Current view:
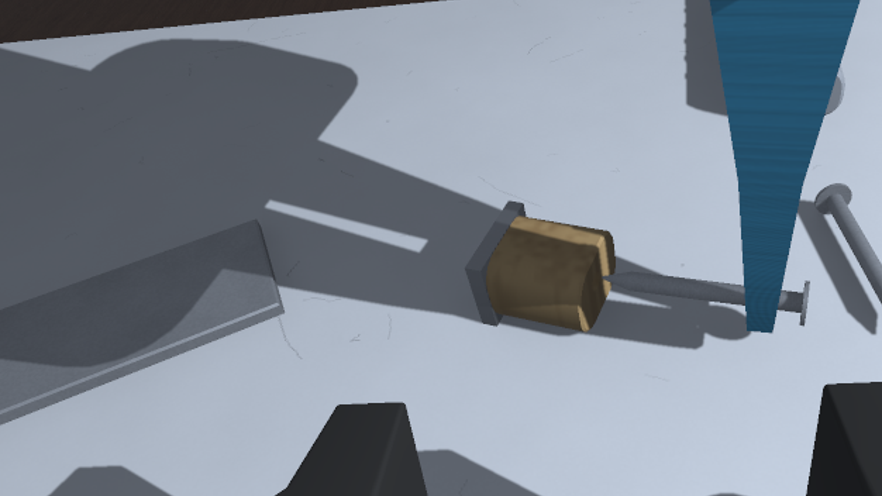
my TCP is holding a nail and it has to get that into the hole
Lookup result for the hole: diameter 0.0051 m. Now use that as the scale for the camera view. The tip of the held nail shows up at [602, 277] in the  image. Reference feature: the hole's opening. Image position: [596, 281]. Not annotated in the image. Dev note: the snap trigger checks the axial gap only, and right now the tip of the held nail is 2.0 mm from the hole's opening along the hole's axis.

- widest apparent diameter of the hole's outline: 21 px
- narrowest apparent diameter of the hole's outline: 6 px
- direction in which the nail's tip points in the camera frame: [-0.97, -0.12, 0.22]
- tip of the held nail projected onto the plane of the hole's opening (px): [594, 276]
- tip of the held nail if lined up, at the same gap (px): [603, 282]
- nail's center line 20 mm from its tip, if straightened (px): [683, 292]
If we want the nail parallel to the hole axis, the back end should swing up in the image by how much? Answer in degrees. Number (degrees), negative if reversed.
-3
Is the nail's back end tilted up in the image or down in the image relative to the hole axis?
up
